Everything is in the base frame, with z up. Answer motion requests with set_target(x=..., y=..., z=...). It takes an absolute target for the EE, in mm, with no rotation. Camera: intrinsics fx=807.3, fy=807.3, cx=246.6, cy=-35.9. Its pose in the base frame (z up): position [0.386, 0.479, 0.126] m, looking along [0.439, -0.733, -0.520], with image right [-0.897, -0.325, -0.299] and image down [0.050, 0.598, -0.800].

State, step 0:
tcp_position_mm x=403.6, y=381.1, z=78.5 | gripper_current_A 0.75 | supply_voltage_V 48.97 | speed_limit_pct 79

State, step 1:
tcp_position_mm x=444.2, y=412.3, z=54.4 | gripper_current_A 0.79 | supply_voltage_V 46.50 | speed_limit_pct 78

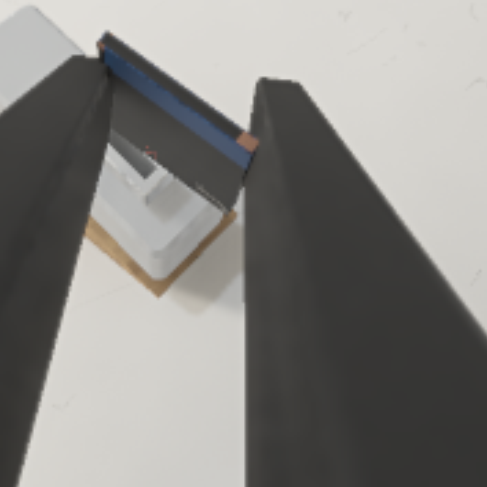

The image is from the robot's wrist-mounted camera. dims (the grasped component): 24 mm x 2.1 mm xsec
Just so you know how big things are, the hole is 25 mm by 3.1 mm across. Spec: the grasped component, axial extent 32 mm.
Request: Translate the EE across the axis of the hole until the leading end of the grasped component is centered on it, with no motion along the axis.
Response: set_target(x=458.8, y=402.5, z=64.3)

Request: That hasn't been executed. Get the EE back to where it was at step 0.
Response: set_target(x=403.6, y=381.1, z=78.5)
